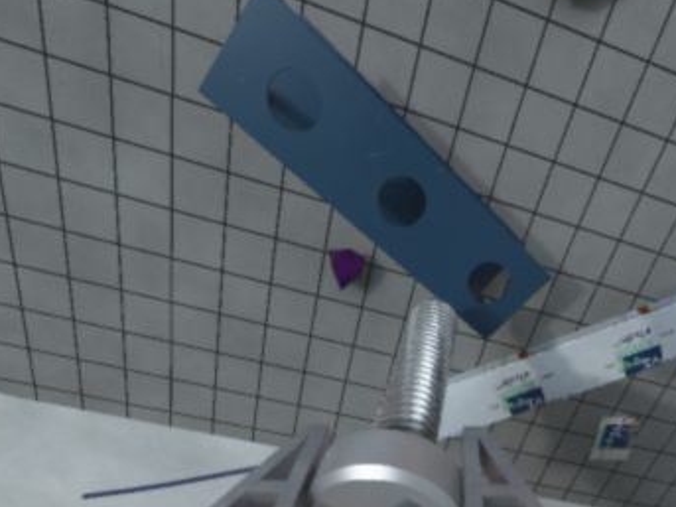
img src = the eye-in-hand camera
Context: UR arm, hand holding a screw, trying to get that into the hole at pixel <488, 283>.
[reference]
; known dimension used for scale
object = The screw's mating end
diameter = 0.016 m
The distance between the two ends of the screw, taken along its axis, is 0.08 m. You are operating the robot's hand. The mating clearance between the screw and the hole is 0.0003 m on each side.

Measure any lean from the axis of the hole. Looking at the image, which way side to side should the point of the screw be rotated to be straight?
Left
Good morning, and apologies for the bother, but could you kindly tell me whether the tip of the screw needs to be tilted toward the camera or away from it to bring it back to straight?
Away
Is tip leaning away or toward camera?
toward
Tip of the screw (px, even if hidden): (434, 319)
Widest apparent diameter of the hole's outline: 44 px
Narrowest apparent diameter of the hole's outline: 41 px
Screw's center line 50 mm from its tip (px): (408, 420)
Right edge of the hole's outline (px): (510, 278)
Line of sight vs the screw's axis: 30°
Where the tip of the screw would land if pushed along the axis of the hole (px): (431, 291)
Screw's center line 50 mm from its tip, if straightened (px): (440, 402)
